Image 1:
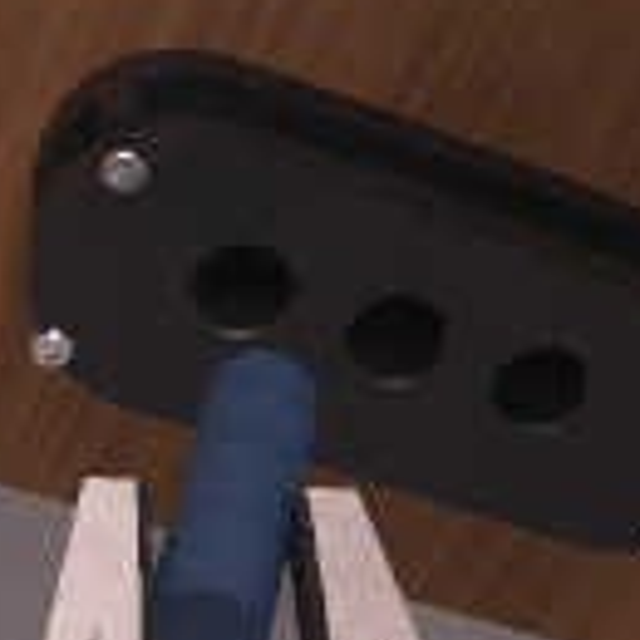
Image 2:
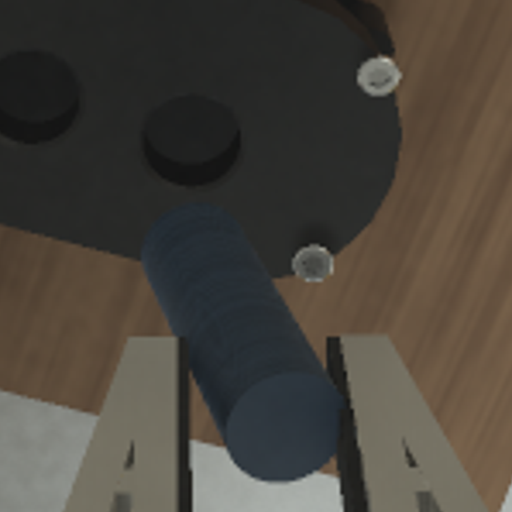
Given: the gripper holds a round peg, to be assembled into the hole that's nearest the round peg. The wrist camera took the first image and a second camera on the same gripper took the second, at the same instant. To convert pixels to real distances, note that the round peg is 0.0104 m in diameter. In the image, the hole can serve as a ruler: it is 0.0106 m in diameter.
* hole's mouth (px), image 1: (243, 291)
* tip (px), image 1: (263, 396)
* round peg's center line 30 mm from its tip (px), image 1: (211, 605)
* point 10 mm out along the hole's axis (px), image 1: (250, 345)
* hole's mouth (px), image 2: (191, 143)
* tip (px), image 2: (193, 251)
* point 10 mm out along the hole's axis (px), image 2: (192, 180)
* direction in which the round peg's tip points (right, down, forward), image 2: [-0.19, -0.36, 0.91]
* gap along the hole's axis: 22.0 mm
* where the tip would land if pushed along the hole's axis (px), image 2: (191, 164)
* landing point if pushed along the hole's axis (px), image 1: (246, 272)
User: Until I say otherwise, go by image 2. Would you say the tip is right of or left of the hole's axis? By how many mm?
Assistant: left, 0.1 mm
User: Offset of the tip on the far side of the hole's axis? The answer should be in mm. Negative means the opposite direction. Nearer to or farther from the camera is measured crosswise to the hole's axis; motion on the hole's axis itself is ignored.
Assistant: +2.4
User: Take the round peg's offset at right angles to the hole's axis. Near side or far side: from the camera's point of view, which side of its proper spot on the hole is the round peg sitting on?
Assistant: Far side
